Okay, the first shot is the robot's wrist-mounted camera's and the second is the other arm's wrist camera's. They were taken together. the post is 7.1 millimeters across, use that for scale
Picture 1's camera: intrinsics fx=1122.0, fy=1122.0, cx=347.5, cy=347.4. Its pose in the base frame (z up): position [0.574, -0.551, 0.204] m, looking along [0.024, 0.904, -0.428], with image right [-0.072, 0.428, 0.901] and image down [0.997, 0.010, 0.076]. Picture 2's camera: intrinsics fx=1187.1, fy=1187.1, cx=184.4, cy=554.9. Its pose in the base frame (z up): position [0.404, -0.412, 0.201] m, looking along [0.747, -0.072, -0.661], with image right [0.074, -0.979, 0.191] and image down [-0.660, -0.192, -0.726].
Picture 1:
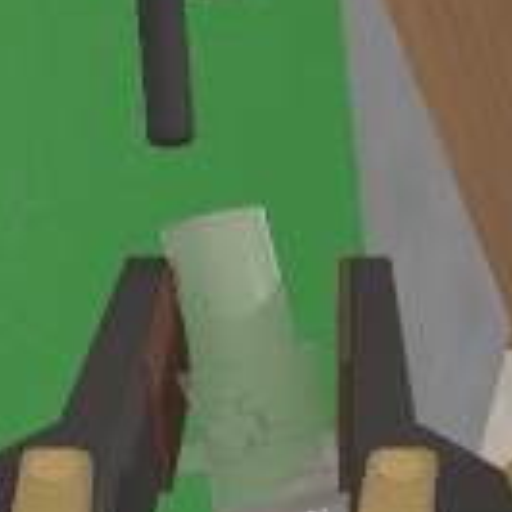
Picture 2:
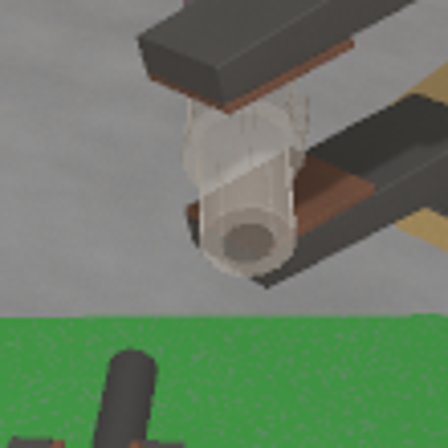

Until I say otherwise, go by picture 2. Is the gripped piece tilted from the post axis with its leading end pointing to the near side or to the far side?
far side
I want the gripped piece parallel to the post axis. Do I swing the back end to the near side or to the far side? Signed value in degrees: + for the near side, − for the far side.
-7
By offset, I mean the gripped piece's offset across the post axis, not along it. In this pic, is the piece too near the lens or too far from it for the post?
Too near
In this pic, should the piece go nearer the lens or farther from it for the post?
Farther
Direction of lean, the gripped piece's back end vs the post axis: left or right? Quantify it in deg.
7° left
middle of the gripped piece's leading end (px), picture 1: [212, 218]
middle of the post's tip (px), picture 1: [171, 143]
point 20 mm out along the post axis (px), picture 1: [182, 276]
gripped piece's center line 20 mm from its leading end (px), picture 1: [248, 365]
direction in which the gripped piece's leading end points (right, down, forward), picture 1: [-0.24, -0.97, -0.03]
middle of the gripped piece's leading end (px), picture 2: [248, 243]
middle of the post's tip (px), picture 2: [133, 365]
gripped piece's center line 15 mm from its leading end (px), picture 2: [244, 171]
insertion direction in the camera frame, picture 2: [-0.11, 0.78, -0.62]
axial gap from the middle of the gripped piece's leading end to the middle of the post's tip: 14.9 mm
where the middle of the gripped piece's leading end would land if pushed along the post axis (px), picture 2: [240, 310]
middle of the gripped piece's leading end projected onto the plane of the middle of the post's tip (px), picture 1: [203, 108]
